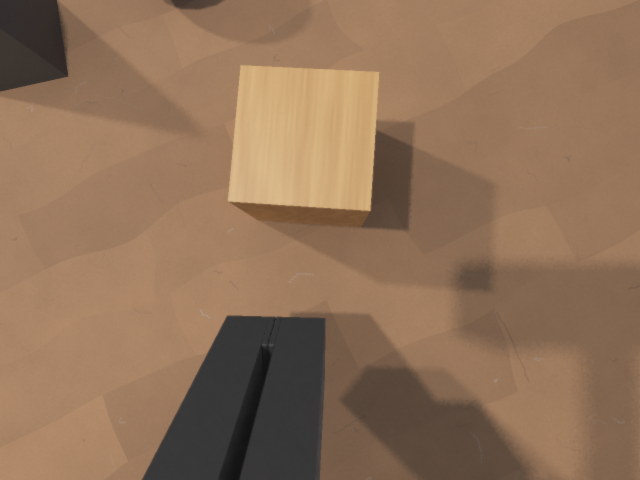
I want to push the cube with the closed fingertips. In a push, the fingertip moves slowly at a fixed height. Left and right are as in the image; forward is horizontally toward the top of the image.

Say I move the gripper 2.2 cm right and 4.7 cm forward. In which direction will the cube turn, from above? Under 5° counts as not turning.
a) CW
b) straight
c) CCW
c

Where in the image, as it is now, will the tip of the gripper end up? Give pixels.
(349, 193)

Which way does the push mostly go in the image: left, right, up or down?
up

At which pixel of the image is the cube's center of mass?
(309, 157)

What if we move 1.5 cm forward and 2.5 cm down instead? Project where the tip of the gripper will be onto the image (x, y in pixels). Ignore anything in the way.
(288, 289)

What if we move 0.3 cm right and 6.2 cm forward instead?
(288, 147)
